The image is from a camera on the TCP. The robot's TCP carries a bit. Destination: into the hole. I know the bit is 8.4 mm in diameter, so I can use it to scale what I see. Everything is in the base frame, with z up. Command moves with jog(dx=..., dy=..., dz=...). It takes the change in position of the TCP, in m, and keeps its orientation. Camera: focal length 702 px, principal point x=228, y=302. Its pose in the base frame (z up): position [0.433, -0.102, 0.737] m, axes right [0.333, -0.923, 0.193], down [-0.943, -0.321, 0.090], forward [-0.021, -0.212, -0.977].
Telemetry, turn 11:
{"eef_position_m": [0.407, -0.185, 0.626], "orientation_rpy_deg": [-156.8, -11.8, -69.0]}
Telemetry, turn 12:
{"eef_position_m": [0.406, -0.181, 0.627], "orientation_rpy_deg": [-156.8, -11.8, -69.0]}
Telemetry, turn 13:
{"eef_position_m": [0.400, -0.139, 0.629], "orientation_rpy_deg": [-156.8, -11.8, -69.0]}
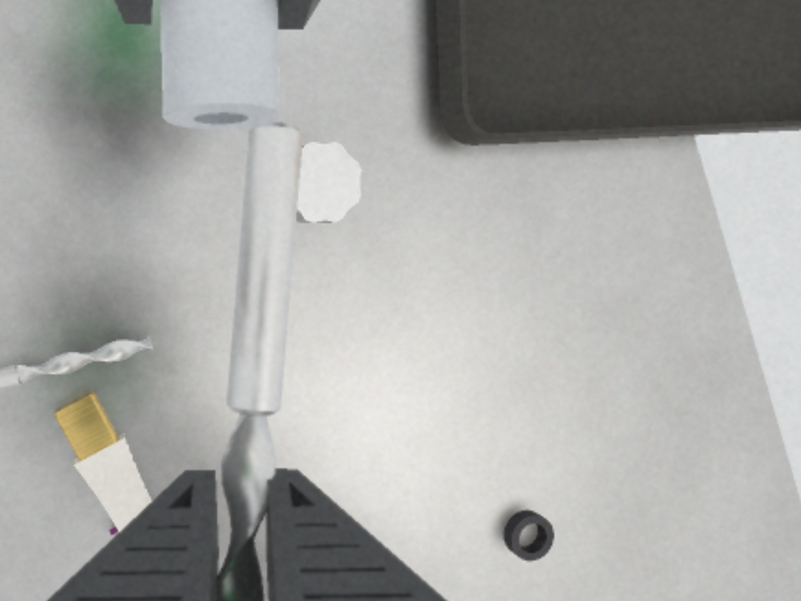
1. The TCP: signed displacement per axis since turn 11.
[-0.007, 0.046, 0.003]
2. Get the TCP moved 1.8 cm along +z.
jog(dx=0.000, dy=0.000, dz=0.018)
